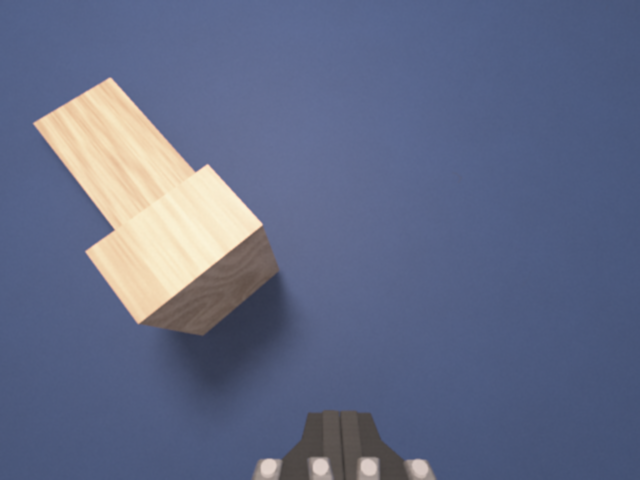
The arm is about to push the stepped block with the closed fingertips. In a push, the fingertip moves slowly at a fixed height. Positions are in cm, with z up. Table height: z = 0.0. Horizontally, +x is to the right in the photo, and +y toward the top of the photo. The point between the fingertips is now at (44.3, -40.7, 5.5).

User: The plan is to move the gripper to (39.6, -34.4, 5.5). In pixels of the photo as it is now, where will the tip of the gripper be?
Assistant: (223, 255)

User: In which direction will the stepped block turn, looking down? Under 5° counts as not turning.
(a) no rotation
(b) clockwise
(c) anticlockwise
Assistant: a

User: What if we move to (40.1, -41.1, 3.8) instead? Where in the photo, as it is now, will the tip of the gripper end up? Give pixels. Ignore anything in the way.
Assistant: (230, 430)

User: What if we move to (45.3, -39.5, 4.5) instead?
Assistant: (360, 385)

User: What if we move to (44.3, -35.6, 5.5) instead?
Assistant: (336, 285)

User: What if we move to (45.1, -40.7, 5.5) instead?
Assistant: (362, 424)

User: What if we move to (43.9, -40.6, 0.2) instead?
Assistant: (323, 401)

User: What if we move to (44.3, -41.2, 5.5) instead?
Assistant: (339, 441)

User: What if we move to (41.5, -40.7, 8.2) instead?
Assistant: (247, 443)
